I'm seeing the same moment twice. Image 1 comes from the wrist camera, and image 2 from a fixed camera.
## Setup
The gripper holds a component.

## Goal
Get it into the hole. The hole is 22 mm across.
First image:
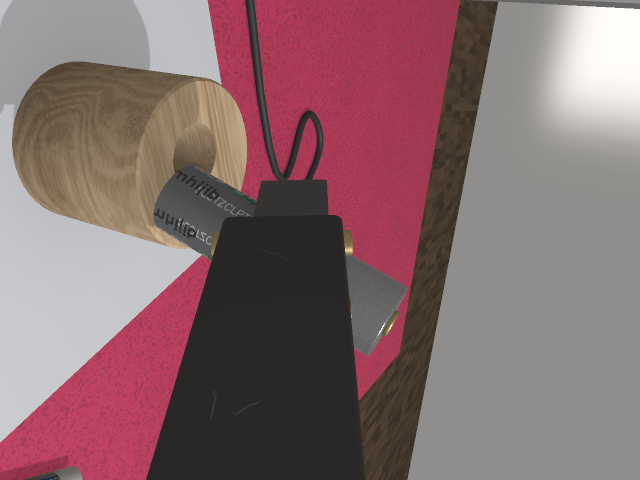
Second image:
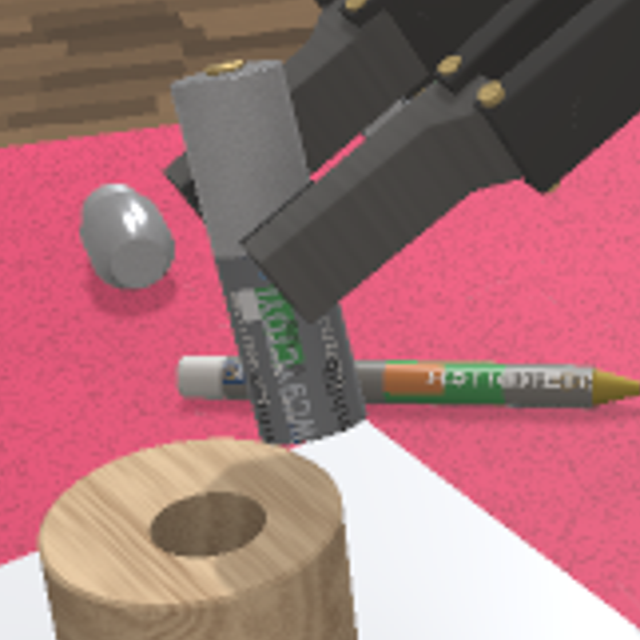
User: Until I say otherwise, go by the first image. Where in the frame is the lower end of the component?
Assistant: (177, 196)
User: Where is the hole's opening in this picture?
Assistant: (195, 156)
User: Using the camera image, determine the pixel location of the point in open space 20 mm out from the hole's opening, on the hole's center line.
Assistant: (246, 166)
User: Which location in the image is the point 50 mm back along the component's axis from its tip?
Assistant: (324, 283)
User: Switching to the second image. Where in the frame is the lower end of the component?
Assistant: (314, 428)
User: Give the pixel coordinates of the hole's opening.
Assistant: (208, 524)
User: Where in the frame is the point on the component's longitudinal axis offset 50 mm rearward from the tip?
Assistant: (251, 176)
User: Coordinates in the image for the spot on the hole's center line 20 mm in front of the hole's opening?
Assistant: (194, 435)
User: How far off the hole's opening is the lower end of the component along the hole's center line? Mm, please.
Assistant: 12.2 mm
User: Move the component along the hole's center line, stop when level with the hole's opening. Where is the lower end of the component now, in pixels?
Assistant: (320, 481)
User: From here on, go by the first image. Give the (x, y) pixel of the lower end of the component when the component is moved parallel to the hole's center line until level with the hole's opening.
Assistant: (145, 189)
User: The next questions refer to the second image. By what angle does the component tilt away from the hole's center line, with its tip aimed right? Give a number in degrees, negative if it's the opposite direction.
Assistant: 6
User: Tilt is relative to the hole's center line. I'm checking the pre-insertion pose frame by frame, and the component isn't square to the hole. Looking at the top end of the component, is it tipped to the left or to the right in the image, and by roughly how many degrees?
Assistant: To the left, about 6°
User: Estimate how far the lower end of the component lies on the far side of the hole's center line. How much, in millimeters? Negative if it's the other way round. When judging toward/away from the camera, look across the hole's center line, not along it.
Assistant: 9.5
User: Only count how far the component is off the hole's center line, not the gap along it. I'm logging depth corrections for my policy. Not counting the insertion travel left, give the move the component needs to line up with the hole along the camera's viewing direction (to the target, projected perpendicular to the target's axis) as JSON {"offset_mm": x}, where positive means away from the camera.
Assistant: {"offset_mm": -9.5}
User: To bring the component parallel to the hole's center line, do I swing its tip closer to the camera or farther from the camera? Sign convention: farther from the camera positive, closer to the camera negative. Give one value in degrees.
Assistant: 18
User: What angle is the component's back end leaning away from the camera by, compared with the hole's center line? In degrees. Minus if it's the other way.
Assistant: 18
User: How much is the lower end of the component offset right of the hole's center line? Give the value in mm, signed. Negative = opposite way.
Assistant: 22.3
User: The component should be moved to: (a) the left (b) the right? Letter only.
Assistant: a
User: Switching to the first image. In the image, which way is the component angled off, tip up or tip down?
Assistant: Tip up
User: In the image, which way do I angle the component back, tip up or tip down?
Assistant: Tip down
